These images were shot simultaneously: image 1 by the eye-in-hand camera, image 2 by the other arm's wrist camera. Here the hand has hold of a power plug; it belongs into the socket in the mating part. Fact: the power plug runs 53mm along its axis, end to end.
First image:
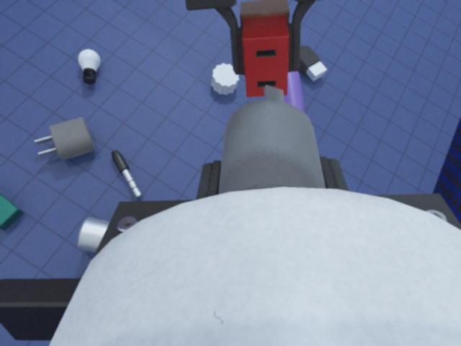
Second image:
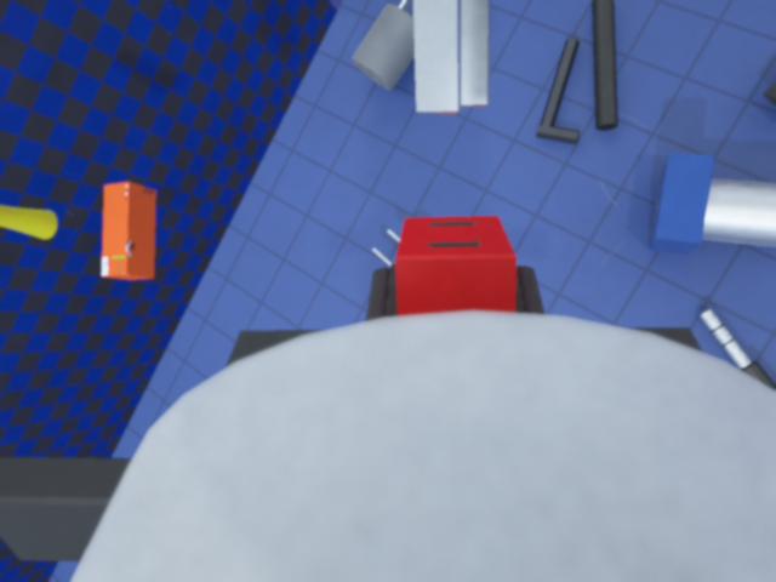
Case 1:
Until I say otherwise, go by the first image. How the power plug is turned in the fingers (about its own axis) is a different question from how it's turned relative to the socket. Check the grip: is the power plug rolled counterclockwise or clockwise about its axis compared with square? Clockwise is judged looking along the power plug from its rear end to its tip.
Clockwise
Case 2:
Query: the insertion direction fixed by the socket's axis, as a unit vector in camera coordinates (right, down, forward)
[0.04, -0.71, 0.70]
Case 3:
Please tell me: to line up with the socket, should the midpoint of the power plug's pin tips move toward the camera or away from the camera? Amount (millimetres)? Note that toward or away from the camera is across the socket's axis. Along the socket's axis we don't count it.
Toward, 3.4 mm
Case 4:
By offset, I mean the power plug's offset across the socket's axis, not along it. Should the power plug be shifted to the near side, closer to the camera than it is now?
Yes
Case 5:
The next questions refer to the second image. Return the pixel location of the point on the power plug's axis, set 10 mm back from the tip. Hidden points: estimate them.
(454,38)
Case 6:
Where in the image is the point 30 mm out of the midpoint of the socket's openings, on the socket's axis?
(452,24)
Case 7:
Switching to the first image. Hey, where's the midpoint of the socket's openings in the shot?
(266,69)
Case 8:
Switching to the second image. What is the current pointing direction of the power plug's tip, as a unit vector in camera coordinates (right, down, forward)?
[0.05, 0.93, 0.36]
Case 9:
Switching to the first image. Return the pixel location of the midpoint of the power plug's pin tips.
(266,103)
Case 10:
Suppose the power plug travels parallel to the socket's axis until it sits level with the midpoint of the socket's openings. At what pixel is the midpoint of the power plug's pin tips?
(265,77)
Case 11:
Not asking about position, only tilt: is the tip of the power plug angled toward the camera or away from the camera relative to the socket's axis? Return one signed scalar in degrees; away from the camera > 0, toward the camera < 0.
1
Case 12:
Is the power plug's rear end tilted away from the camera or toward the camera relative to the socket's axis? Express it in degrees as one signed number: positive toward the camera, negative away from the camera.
1
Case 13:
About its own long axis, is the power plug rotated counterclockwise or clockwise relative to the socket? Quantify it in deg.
Clockwise, 23°
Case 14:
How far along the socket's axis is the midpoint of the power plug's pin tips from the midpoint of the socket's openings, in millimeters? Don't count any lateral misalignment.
18.4 mm
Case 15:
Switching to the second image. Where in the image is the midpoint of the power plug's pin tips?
(455,109)
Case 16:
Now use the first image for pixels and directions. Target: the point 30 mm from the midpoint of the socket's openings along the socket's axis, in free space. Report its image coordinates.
(268,115)
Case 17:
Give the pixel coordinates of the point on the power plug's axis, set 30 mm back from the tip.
(269,160)
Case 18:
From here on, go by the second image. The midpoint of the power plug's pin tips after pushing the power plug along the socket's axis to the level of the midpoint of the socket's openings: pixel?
(455,228)
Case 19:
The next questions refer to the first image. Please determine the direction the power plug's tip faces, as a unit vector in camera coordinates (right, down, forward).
[0.04, -0.70, 0.72]
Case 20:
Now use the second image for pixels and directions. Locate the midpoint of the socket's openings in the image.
(453,233)
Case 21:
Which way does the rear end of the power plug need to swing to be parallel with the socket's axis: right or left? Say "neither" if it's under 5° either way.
neither
